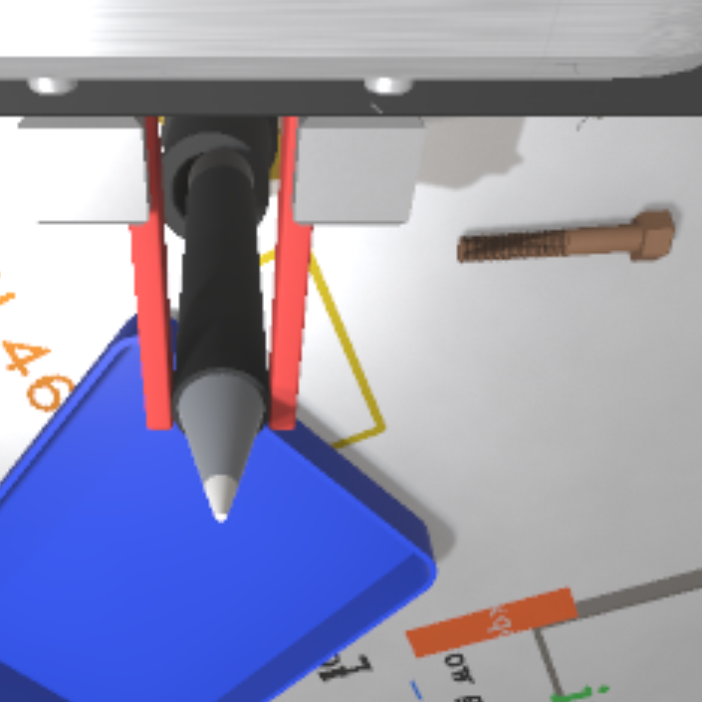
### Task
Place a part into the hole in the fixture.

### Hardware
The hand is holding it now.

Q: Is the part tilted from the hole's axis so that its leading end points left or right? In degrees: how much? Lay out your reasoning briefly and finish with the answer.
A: Leading end at (221, 181)
50 mm back along its center line: (221, 282)
If it were straight, that would be at (207, 288)
The difference has a component of 12.8 px right
At about 5.06 px/mm, that's 12.8 / 5.06 = 2.5 mm
Its rear end leans asin(2.5 / 50) = 3° that way, so its leading end points left
Answer: Left, 3 deg
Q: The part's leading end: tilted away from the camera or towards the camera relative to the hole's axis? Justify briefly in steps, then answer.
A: Leading end at (221, 181)
50 mm back along its center line: (221, 282)
If it were straight, that would be at (207, 288)
The difference has a component of 7.5 px towards the camera
At about 4.55 px/mm, that's 7.5 / 4.55 = 1.6 mm
Its rear end leans asin(1.6 / 50) = 2° that way, so its leading end points away from the camera
Answer: Away
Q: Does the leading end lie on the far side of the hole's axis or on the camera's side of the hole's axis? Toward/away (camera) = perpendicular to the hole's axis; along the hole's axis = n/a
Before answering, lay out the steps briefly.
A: Leading end at (221, 181), hole at (211, 193)
Gap along the axis ≈ 0.6 mm
Pushed straight in, it lands at (221, 180)
Its miss has a component of 15.0 px towards the camera
Scale that way ≈ 4.04 px/mm
Offset = 15.0 / 4.04 = 3.7 mm
Answer: Camera's side
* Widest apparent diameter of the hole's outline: 78 px
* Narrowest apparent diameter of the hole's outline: 75 px
